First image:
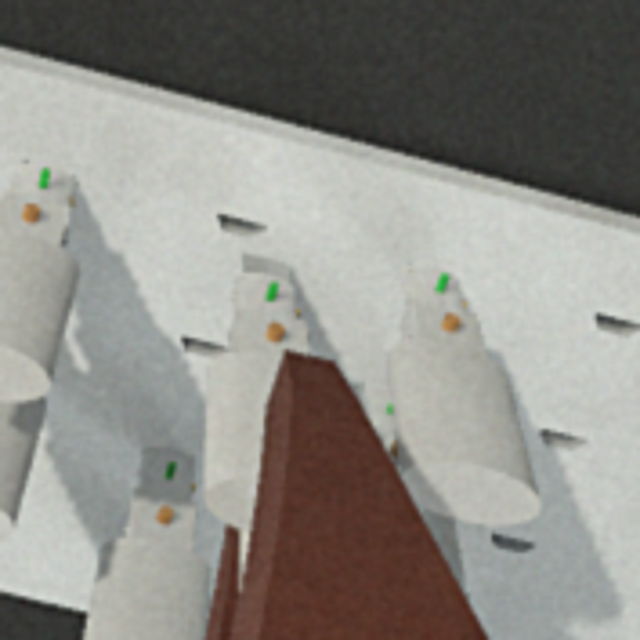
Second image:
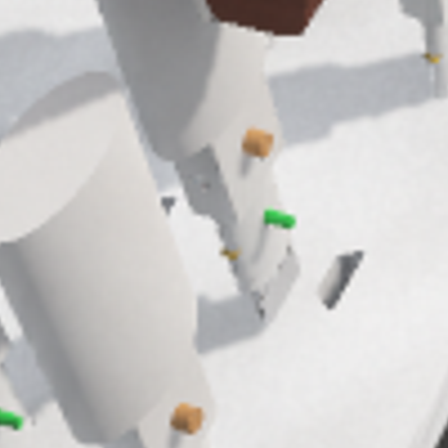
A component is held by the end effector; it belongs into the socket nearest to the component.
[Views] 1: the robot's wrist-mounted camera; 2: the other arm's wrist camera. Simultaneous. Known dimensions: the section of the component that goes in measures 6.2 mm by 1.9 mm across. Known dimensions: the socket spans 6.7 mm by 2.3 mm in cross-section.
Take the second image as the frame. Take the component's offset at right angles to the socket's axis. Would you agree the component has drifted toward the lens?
Yes
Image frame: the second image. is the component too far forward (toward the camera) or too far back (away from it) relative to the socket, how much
too far forward, 1 mm
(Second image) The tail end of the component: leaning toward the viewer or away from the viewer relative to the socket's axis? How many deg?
toward, 2°
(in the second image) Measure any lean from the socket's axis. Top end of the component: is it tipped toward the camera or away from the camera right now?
toward
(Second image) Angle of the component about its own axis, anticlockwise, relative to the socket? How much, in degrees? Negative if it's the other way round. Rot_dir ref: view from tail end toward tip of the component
1
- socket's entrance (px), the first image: (240, 227)
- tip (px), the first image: (263, 263)
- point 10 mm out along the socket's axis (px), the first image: (238, 263)
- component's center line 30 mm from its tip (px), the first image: (270, 388)
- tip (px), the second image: (276, 295)
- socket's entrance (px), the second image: (337, 277)
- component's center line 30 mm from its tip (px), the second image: (204, 73)
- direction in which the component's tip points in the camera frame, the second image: [0.07, 0.57, 0.82]
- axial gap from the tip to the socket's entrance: 1 mm
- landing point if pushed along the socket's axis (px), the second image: (278, 302)
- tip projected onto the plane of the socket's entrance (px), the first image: (263, 260)
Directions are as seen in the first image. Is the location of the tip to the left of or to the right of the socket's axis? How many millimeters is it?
right, 3 mm
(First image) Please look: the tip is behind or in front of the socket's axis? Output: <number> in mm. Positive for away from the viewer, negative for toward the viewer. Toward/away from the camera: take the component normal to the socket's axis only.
4
